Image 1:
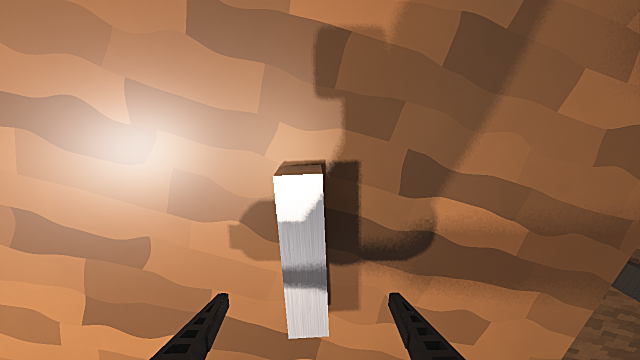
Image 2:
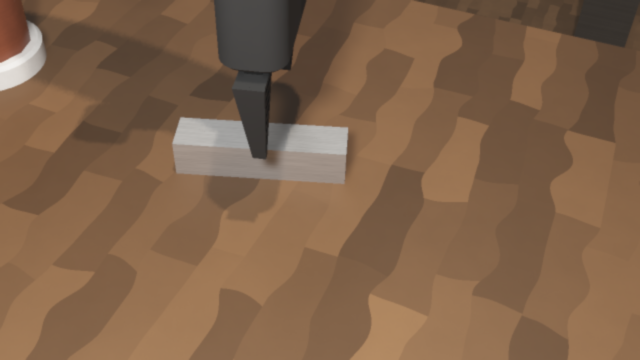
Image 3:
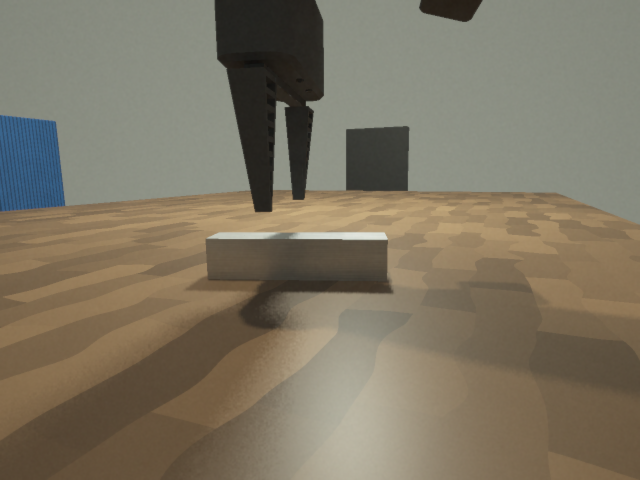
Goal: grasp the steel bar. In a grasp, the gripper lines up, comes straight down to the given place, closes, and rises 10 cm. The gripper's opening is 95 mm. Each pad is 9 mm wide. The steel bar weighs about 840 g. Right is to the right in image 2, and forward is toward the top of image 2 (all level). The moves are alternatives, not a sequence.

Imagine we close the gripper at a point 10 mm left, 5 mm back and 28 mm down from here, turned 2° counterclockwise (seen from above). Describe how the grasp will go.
It's held firmly, and lifts cleanly.

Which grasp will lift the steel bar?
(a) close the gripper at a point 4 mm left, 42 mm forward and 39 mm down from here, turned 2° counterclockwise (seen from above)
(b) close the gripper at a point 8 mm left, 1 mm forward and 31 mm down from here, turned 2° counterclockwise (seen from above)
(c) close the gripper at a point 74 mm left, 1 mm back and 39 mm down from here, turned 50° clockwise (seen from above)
(b)

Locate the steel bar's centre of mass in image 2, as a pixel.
[262, 150]

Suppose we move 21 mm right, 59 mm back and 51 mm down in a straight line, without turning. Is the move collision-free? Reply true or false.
false

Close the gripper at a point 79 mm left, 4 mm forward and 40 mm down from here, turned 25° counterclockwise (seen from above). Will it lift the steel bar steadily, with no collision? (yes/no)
no

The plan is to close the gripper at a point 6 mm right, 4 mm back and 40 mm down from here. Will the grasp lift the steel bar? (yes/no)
yes

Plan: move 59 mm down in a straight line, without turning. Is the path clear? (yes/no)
no

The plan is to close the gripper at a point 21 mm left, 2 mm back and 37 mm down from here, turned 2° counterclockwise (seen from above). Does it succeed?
Yes.

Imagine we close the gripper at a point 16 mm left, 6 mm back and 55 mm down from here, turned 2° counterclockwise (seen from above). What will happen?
A finger hits the table on the way in.

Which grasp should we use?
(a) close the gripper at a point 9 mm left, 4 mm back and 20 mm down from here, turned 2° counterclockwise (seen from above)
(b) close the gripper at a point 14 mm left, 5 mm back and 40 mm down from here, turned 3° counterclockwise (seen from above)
(b)
